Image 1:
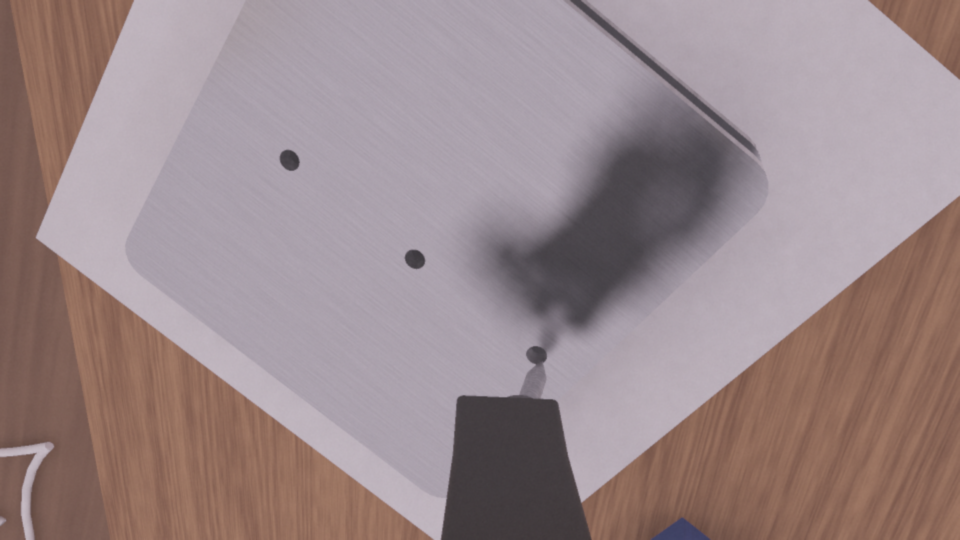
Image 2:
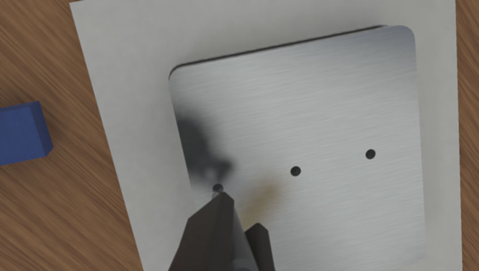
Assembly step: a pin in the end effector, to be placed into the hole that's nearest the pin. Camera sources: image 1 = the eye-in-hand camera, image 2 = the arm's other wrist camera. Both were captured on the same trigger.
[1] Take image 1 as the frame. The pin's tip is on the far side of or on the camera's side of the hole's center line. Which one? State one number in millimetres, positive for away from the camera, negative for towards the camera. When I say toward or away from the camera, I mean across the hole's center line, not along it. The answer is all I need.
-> +0.4
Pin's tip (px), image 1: [541, 362]
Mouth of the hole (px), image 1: [536, 355]
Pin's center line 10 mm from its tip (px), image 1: [534, 383]
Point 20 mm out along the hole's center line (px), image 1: [521, 399]
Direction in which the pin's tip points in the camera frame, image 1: [0.25, -0.39, 0.89]
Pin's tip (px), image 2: [214, 191]
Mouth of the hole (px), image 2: [217, 188]
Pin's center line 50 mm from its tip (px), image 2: [230, 244]
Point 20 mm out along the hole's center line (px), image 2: [222, 206]
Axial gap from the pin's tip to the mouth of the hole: 1.5 mm
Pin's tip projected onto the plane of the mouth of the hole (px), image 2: [214, 190]
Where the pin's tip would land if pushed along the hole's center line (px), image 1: [542, 359]
